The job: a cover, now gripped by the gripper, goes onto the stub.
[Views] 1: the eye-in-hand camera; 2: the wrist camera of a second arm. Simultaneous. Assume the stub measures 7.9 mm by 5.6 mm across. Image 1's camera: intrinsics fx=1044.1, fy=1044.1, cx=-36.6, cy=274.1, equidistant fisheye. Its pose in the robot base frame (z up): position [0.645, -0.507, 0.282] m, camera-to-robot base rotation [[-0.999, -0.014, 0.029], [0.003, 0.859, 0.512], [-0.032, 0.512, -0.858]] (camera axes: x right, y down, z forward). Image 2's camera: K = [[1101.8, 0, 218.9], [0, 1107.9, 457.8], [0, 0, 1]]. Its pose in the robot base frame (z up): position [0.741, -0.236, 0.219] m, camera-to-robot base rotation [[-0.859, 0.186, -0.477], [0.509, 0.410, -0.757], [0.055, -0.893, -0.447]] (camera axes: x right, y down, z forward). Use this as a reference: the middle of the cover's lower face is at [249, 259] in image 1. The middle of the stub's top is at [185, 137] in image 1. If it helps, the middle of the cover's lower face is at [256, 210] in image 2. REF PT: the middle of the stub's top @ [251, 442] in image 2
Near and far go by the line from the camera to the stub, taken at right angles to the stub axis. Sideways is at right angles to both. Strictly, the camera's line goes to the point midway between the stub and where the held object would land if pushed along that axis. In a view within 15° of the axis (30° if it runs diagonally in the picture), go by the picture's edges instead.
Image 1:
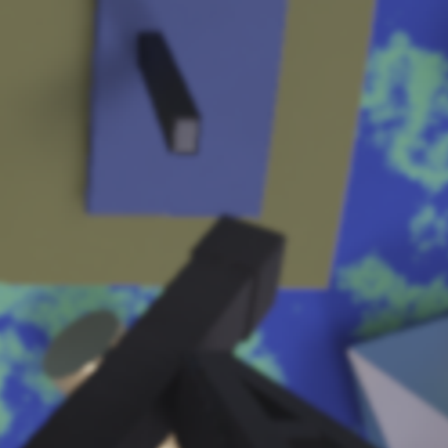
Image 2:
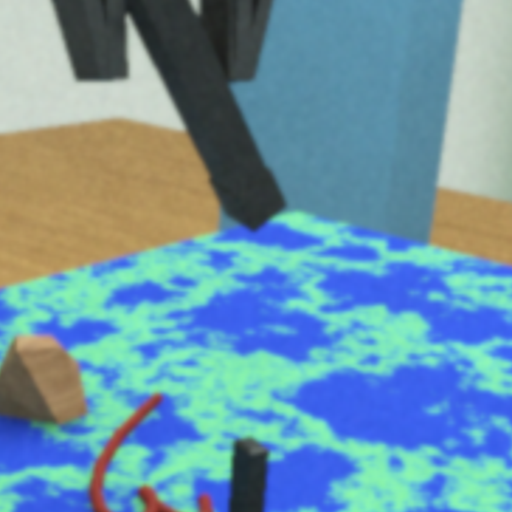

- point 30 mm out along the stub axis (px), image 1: [214, 211]
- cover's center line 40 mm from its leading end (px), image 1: [106, 436]
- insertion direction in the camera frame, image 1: [0.03, -0.51, 0.86]
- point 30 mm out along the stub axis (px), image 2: [260, 321]
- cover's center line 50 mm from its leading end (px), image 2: [159, 9]
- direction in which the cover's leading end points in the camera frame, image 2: [0.38, 0.59, 0.71]
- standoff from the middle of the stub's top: 54 mm
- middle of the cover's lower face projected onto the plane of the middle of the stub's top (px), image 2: [240, 434]
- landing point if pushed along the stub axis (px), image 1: [188, 112]

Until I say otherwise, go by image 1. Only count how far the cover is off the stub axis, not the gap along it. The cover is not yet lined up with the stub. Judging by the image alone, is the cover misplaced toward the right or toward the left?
Toward the right

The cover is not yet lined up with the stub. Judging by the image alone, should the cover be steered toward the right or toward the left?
Toward the left

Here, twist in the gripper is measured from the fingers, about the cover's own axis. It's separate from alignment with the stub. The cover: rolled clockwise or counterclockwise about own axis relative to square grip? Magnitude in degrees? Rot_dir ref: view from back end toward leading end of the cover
counterclockwise, 2.8°

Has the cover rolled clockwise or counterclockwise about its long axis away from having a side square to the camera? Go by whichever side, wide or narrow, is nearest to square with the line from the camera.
counterclockwise

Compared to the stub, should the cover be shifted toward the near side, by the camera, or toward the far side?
Toward the far side, 4 mm.

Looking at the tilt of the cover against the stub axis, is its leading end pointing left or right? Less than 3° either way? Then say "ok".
right

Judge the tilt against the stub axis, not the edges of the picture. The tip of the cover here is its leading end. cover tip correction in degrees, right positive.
-33.4
